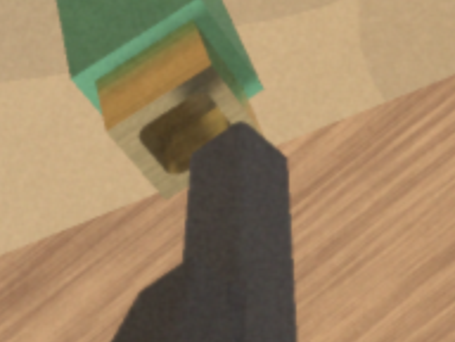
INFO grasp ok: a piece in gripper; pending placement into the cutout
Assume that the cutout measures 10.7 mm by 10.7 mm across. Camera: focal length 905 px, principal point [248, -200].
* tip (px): [239, 160]
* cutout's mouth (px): [188, 134]
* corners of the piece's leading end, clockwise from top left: [185, 158], [241, 117], [292, 161], [237, 200]
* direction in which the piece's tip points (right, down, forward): [0.00, -0.38, 0.92]
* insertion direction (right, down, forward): [-0.29, -0.37, 0.88]
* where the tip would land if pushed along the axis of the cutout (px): [220, 112]
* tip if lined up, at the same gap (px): [204, 183]
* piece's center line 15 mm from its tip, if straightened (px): [277, 259]

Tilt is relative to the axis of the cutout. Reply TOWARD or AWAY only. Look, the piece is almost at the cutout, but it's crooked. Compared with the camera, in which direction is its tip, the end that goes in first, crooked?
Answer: AWAY

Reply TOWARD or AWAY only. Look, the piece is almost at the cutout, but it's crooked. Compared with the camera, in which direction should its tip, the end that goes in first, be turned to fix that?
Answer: TOWARD

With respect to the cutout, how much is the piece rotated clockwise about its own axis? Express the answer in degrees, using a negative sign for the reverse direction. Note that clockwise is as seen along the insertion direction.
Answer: -15

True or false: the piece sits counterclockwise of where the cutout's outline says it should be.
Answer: True.

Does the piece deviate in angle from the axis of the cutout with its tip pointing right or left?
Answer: right

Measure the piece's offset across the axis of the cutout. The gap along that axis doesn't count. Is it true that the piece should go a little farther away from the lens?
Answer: Yes

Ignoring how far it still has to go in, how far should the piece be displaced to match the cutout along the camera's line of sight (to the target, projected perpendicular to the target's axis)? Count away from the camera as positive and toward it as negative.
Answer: +1 mm
